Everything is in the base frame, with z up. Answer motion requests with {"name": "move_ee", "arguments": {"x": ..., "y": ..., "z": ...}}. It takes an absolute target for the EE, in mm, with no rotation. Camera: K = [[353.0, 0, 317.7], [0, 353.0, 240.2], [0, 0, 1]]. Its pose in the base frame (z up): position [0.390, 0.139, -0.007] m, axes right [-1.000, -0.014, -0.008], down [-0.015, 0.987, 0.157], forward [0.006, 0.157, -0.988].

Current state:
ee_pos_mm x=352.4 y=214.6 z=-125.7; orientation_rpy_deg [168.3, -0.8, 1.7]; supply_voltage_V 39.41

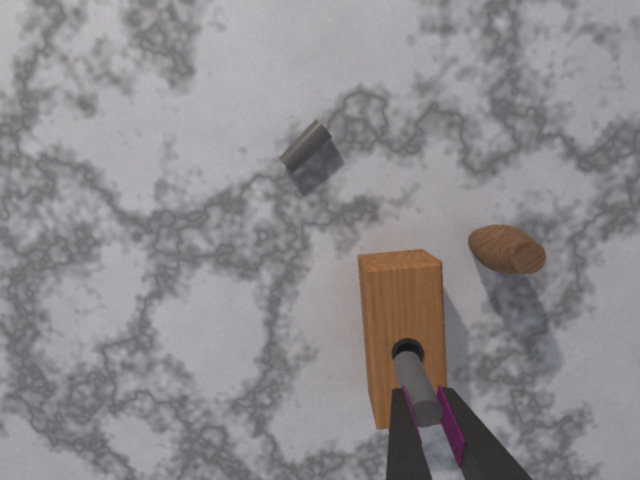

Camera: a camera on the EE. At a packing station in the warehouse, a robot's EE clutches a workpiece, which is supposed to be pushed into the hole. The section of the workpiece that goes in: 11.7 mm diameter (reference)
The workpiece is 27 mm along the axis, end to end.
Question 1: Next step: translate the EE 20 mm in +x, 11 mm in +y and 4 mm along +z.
{"name": "move_ee", "arguments": {"x": 372.4, "y": 225.6, "z": -121.7}}
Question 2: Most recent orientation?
[168.3, -0.8, 1.7]
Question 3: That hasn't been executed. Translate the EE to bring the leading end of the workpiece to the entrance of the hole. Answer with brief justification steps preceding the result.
Now at x=352.4 y=214.6 z=-125.7
Move by x=-5.8 y=6.6 z=-19.3
x: 352.4 - 5.8 = 346.6
y: 214.6 + 6.6 = 221.2
z: -125.7 - 19.3 = -145.0
So: {"name": "move_ee", "arguments": {"x": 346.6, "y": 221.2, "z": -145.0}}
